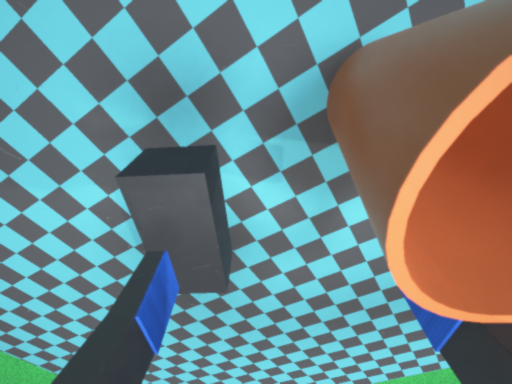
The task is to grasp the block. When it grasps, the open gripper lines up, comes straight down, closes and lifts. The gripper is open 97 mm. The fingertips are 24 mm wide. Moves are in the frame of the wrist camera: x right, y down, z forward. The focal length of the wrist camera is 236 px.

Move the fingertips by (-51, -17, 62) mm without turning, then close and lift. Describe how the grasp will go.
It's held firmly, and lifts cleanly.

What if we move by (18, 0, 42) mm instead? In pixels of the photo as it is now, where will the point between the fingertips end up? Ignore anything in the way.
(307, 245)

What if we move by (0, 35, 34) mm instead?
(279, 310)

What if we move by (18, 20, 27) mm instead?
(314, 289)

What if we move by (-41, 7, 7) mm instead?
(194, 279)

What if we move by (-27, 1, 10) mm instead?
(226, 263)

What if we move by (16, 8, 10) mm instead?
(320, 279)

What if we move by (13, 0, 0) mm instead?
(318, 268)

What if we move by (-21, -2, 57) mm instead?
(244, 238)
